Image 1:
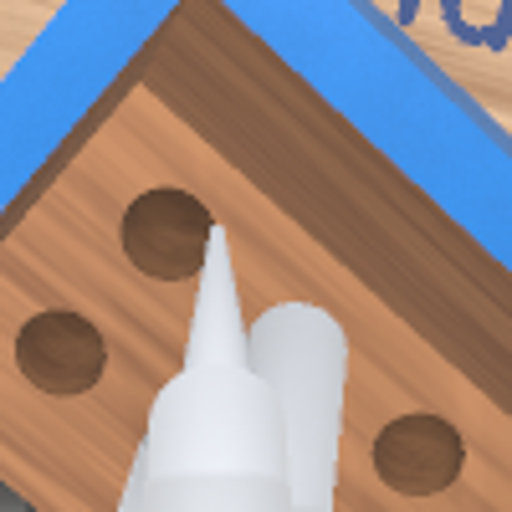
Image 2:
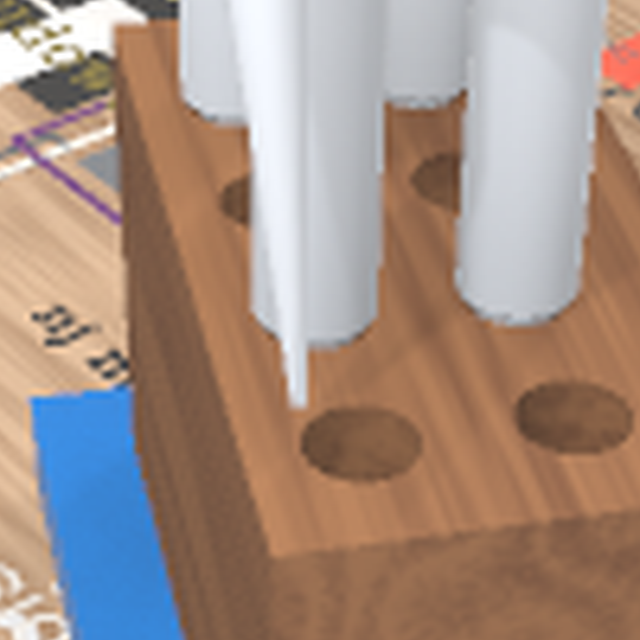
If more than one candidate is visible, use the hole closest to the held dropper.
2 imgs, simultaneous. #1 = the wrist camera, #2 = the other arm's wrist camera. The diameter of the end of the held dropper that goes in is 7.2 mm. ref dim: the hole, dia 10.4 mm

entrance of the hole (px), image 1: [168, 234]
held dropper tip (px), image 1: [217, 231]
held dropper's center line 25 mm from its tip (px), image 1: [217, 319]
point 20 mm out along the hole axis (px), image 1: [143, 299]
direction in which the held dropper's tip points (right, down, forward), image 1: [0.00, -0.51, 0.86]
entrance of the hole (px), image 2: [361, 443]
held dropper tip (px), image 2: [299, 402]
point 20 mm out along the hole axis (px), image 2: [367, 242]
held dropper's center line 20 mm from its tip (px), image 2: [282, 189]
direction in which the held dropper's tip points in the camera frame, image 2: [0.04, 0.76, 0.65]
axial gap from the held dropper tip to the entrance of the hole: 3 mm
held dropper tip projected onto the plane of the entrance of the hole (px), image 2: [299, 426]
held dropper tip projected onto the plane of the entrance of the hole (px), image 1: [219, 224]
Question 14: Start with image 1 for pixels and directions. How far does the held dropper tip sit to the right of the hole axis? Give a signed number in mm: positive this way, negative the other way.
5
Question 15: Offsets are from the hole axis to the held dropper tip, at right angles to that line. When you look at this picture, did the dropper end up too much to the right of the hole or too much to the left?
right
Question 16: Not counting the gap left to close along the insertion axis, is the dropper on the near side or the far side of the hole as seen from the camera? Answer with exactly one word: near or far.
near
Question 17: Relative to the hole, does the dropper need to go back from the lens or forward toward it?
Back from the lens, 3 mm.
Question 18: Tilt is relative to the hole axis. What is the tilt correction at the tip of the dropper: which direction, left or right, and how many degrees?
Right, 5.6°
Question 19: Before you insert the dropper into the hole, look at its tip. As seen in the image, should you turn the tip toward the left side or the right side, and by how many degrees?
The right side, 5.6 degrees
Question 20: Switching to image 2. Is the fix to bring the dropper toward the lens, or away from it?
Toward the lens, 2 mm.
